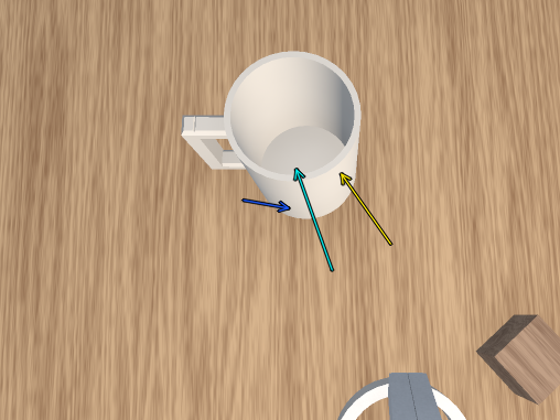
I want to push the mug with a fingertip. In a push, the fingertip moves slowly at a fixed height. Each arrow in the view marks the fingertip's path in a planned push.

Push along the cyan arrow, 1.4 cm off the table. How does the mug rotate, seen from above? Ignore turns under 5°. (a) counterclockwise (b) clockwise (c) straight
c
